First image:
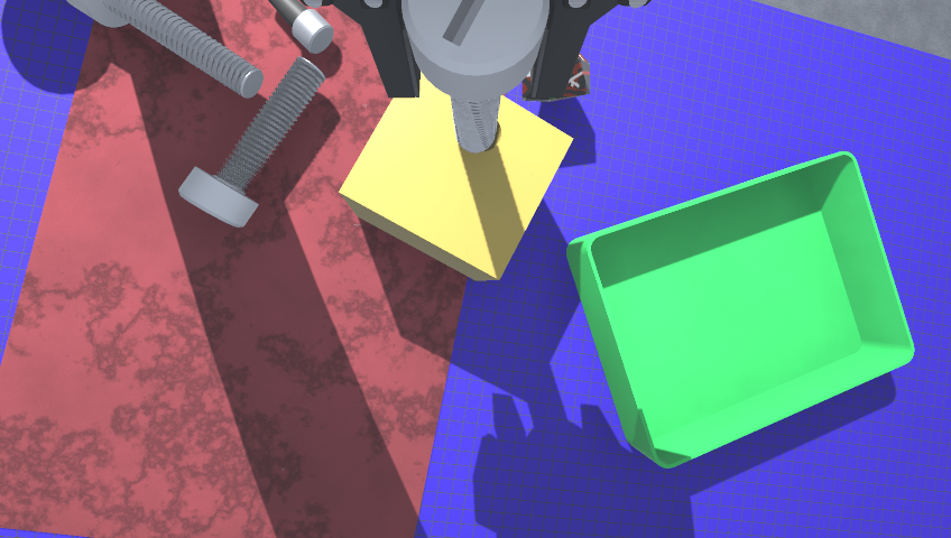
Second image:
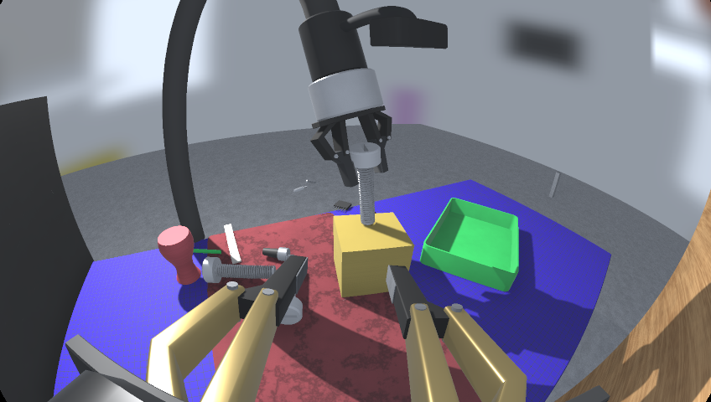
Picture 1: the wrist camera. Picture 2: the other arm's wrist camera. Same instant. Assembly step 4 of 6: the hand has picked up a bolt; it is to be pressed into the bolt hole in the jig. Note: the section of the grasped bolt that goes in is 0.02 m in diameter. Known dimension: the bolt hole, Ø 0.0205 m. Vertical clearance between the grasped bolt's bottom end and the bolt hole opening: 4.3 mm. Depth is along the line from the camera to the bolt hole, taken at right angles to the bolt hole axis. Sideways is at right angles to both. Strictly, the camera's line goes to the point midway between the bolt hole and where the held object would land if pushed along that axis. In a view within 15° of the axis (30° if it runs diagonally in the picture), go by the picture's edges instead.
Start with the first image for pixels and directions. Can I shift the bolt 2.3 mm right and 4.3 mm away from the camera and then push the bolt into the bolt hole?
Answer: No. Swing the bolt's upper end 8° right and 5° away from the camera, pivoting on its bottom. Then make that move, and slide it straight in.
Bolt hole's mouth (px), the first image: (481,131)
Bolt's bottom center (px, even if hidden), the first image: (475,134)
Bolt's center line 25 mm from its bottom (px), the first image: (475,115)
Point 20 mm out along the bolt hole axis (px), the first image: (489,116)
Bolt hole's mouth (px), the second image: (368,221)
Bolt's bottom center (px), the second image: (367,221)
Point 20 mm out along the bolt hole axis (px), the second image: (369,209)
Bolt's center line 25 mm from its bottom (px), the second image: (367,205)
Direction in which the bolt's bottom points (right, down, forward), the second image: [0.06, 0.84, 0.53]
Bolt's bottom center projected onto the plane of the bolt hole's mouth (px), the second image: (367,223)
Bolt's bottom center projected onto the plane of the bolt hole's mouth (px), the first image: (474,136)
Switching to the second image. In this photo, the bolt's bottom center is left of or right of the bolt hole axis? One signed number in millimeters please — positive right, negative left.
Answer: -0.8
